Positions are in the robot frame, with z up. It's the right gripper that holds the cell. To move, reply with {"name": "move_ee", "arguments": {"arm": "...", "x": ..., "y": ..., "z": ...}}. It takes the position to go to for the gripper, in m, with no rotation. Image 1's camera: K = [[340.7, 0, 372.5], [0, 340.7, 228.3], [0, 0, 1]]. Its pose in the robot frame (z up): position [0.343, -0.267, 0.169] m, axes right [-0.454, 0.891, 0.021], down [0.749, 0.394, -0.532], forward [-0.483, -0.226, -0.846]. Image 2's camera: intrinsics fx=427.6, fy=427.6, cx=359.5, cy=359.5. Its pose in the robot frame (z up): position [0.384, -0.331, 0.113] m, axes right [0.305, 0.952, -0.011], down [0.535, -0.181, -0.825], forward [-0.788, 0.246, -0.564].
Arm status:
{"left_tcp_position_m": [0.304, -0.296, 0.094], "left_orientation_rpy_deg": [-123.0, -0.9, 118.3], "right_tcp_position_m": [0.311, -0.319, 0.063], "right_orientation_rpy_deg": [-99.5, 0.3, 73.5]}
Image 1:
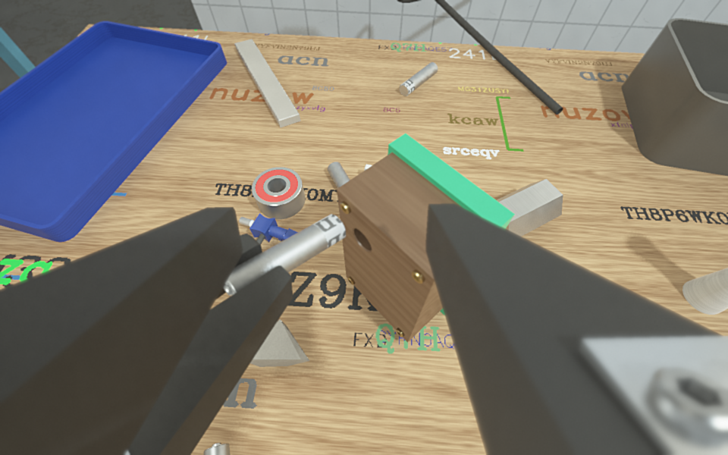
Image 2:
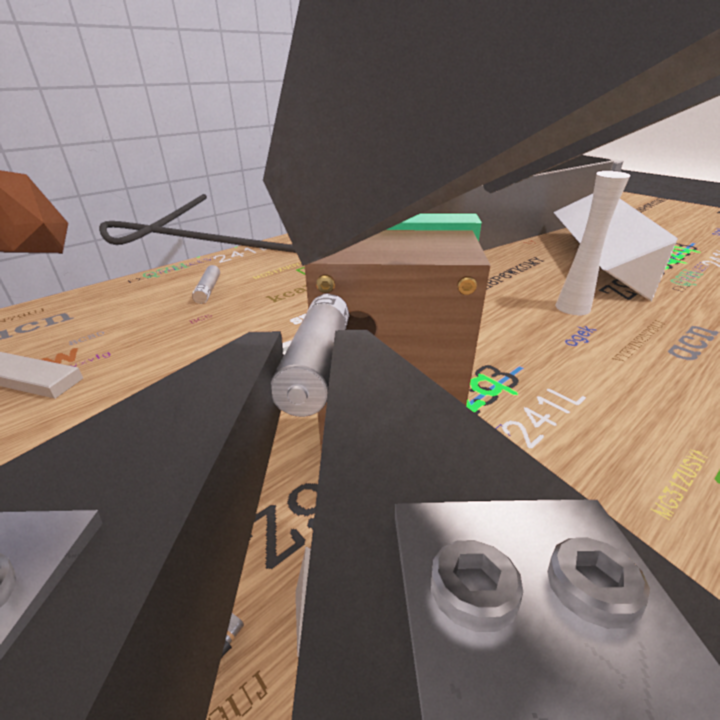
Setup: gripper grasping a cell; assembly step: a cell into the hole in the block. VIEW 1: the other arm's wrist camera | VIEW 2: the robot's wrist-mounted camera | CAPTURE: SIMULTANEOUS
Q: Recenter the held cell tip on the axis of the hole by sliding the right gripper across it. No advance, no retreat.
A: {"name": "move_ee", "arguments": {"arm": "right", "x": 0.314, "y": -0.312, "z": 0.055}}
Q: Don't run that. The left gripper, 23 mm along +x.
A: {"name": "move_ee", "arguments": {"arm": "left", "x": 0.327, "y": -0.296, "z": 0.094}}
